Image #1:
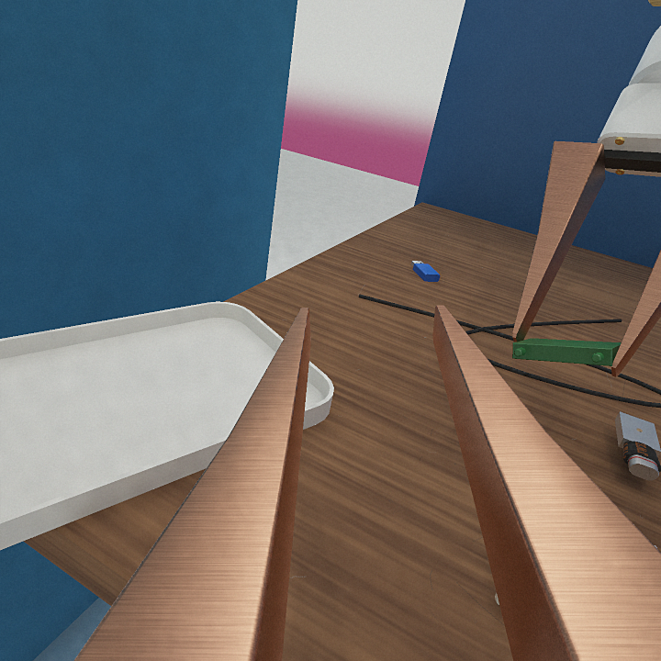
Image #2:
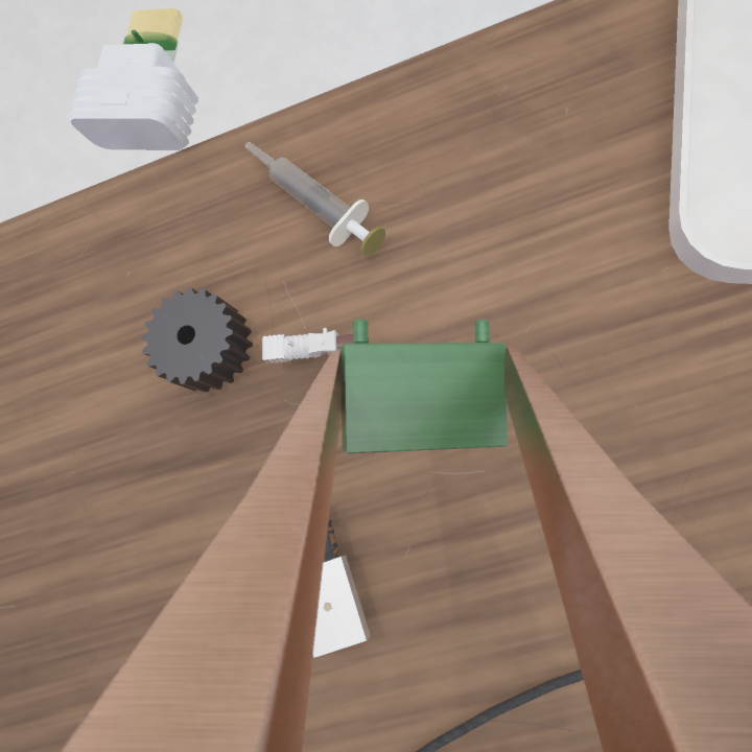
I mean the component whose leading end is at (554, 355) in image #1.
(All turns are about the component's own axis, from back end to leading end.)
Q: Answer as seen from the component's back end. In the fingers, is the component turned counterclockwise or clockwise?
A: Clockwise
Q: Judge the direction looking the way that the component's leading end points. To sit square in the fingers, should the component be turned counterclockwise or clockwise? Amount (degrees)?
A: Counterclockwise, 14 degrees
